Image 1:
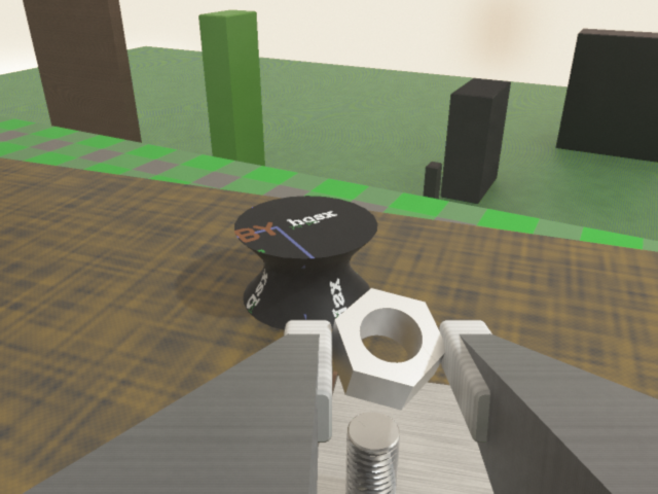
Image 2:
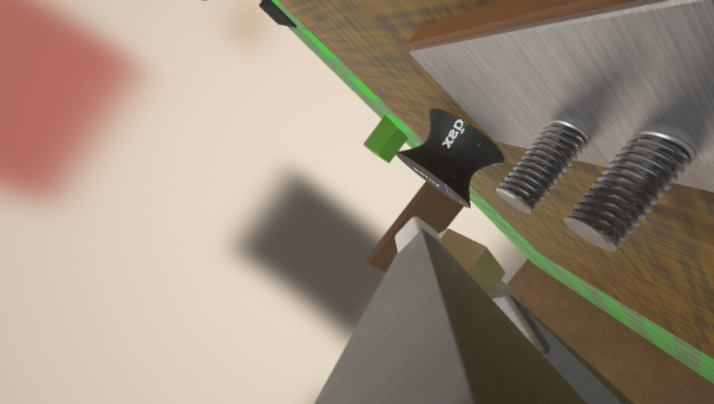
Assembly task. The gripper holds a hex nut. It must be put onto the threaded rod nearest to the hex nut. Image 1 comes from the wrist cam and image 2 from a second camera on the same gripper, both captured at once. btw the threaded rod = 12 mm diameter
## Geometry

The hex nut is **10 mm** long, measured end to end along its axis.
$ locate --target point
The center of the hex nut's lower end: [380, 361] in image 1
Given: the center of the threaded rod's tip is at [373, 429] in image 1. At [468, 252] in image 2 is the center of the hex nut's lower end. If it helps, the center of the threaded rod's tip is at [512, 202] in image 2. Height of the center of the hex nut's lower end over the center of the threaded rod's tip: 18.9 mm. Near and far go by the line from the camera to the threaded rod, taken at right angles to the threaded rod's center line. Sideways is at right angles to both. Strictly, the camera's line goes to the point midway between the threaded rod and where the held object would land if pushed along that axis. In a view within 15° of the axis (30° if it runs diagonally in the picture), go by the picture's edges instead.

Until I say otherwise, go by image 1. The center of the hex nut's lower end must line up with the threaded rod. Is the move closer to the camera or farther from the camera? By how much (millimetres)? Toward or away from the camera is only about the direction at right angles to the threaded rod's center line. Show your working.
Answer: Image 1: leading end at [380, 361], threaded rod at [373, 429]
Image 2: leading end at [468, 252], threaded rod at [512, 202]
Let g be the gap along the axis, d the offset away from image 1's camera, and s the offset to the right in image 1
s ≈ 0.7 mm
In image 1 it looks 13.5 mm out along the axis: 0.7 g + 0.72 d = 13.5
In image 2 it looks 18.5 mm out along the axis: 0.98 g + 0.14 d - 0.11 s = 18.5
Solving: g = 18.9 mm, d = 0.4 mm
Final answer: Closer, 0.4 mm
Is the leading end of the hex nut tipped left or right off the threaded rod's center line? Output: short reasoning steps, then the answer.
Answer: Leading end at [380, 361]
10 mm back along its center line: [391, 334]
If it were straight, that would be at [382, 320]
The difference has a component of 8.7 px right
At about 5.2 px/mm, that's 8.7 / 5.2 = 1.7 mm
Its back end leans asin(1.7 / 10) = 10° that way, so its leading end points left
Final answer: Left
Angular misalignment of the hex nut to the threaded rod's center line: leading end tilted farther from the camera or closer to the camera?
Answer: Farther
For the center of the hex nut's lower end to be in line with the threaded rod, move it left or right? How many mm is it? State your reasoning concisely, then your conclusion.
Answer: Leading end at [380, 361], threaded rod at [373, 429]
Gap along the axis ≈ 18.9 mm
Pushed straight on, it lands at [377, 428]
Its miss has a component of 3.4 px right
Scale that way ≈ 4.58 px/mm
Offset = 3.4 / 4.58 = 0.7 mm
Final answer: Left, 0.7 mm
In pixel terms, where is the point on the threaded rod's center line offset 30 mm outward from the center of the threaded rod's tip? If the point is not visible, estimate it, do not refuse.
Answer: [379, 316]
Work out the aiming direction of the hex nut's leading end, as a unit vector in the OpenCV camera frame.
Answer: [-0.13, 0.65, 0.75]
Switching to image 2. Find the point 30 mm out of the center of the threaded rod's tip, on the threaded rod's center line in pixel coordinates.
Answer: [446, 284]
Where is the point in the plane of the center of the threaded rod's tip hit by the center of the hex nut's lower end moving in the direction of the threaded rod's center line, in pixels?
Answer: [510, 200]
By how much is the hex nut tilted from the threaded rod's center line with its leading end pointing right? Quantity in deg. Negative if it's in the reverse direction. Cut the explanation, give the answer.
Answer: -5
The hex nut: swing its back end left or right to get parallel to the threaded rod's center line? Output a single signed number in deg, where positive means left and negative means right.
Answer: 5
